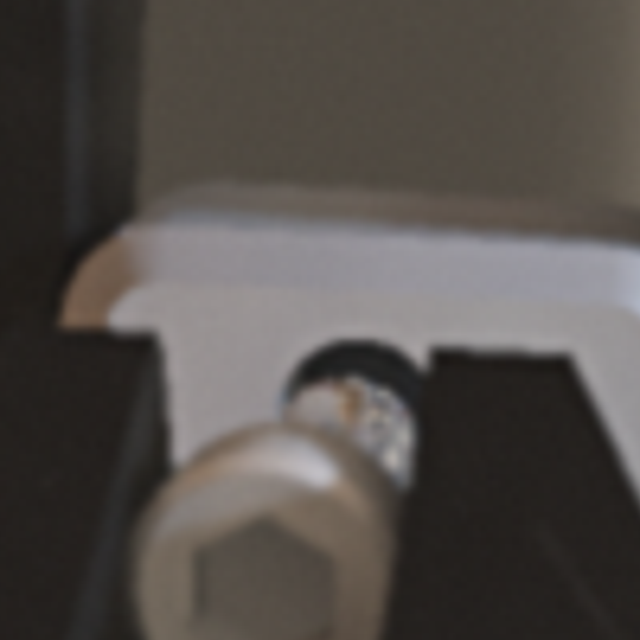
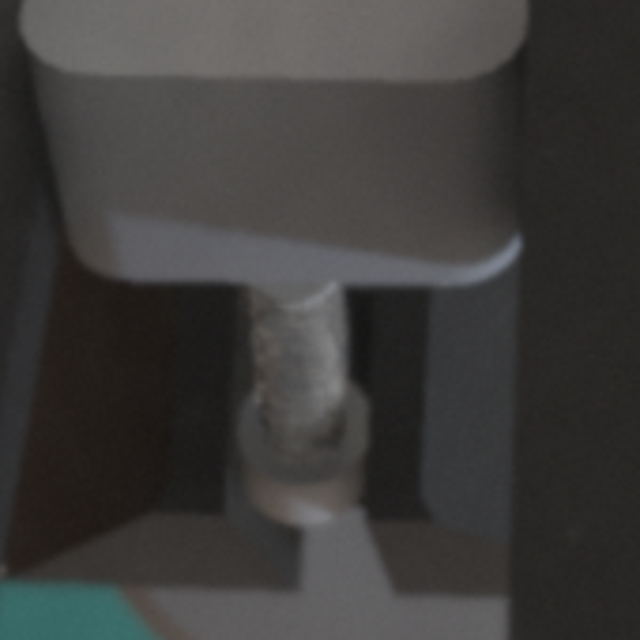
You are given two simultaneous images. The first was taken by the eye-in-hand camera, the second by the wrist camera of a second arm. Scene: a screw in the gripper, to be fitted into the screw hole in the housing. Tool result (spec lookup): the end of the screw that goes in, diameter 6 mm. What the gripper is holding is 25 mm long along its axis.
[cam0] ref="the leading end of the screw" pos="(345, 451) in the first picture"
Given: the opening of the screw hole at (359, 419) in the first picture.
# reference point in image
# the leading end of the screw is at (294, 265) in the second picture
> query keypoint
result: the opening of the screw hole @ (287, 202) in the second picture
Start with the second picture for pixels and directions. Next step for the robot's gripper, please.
It's lined up and straight, so guide it straight in.
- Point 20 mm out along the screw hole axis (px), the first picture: (320, 508)
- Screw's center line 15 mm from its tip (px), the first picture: (300, 529)
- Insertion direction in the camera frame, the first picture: [-0.04, -0.22, 0.98]
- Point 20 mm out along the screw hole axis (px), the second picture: (308, 383)
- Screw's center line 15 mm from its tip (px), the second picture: (302, 391)
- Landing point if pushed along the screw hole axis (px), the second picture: (287, 199)
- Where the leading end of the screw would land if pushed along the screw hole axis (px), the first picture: (357, 423)
